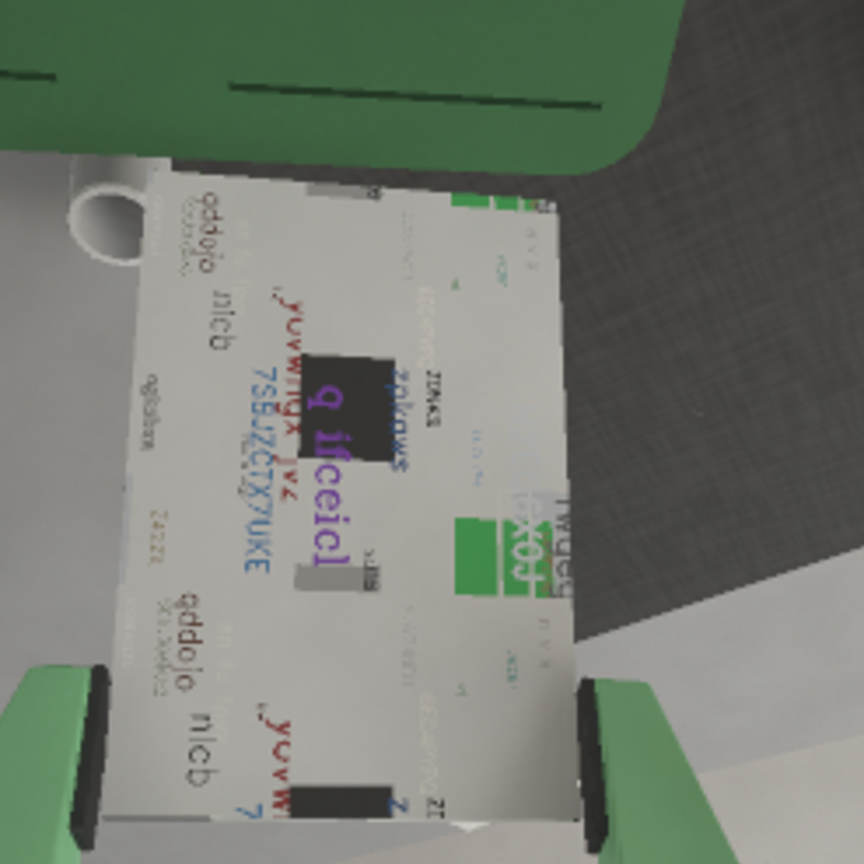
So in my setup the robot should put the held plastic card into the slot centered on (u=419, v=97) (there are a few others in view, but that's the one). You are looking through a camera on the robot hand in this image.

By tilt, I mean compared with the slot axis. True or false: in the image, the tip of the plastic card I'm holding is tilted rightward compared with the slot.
True
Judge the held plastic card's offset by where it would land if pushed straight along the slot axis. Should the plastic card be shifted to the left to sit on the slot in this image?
No
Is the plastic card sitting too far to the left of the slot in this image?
Yes
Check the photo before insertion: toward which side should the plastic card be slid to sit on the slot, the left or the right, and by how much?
The right, 9.5 mm
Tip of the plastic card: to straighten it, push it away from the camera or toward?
Away
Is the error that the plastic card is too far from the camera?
No
